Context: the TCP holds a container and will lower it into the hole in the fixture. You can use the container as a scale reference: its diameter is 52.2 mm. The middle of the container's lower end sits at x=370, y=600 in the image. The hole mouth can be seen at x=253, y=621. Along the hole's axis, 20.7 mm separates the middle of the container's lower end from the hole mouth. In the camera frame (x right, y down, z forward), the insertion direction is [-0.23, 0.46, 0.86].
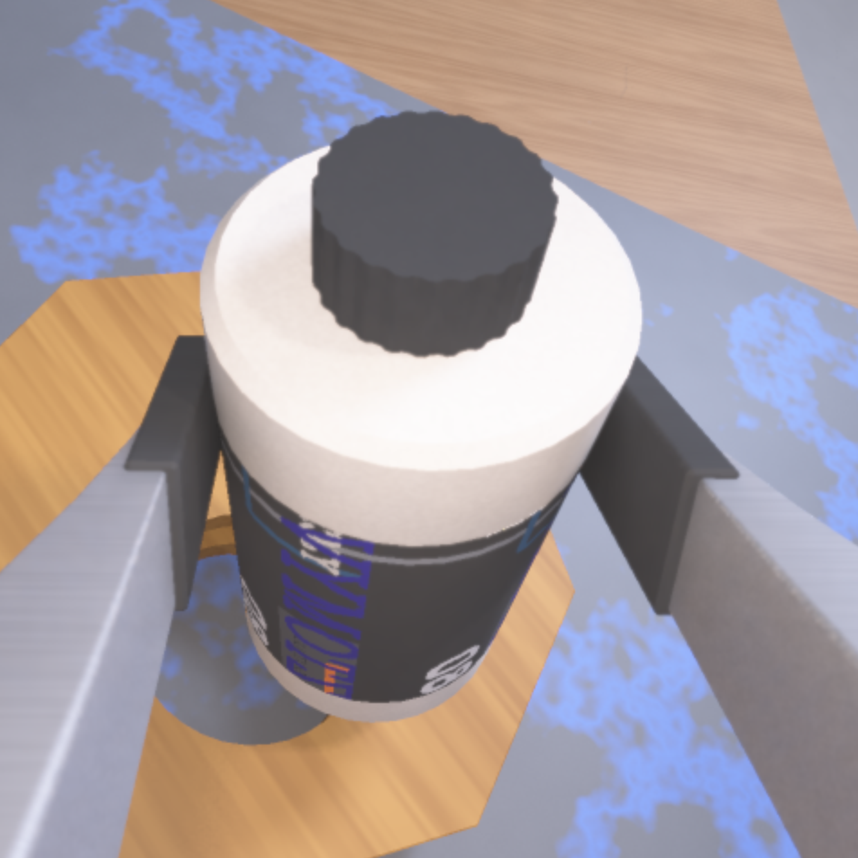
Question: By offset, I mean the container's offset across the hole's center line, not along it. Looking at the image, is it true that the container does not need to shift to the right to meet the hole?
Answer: Yes
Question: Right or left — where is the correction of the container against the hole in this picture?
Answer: Left
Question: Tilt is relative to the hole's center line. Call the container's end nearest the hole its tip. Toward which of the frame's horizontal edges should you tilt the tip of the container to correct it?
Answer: Toward the top edge
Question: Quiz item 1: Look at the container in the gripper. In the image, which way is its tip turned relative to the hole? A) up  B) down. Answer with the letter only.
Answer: B
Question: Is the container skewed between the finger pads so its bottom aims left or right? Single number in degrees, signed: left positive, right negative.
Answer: 0
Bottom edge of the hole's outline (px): x=247, y=744
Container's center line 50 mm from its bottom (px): x=389, y=479
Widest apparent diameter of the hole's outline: 238 px
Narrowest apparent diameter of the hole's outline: 229 px
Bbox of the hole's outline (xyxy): [131, 513, 368, 745]
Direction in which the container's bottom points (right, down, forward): [-0.03, 0.53, 0.85]
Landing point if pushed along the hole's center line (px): x=346, y=629
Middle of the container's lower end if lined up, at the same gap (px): x=268, y=591
